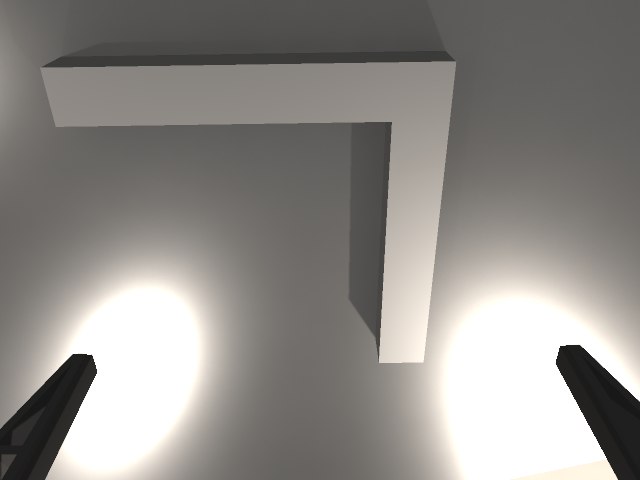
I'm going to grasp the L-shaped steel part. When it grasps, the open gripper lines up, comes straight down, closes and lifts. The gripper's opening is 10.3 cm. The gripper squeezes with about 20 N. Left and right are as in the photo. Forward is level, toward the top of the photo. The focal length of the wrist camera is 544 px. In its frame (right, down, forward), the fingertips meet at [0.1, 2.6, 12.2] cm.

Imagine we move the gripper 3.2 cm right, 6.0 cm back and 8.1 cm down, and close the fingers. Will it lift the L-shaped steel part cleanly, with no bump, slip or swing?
No.

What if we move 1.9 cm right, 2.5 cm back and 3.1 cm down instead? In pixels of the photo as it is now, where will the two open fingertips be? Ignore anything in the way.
[212, 352] and [560, 346]

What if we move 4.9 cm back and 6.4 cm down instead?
[183, 341] and [462, 336]

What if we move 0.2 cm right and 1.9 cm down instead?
[130, 309] and [536, 301]

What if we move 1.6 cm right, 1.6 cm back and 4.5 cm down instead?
[207, 297] and [540, 291]
